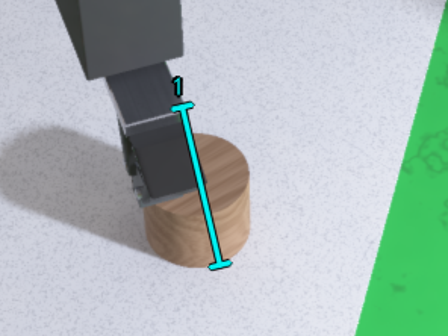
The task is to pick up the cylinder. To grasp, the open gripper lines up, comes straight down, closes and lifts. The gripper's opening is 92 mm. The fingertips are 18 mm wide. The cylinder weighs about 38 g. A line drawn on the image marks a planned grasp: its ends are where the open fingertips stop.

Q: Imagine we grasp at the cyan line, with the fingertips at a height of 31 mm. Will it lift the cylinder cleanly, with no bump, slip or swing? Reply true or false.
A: true
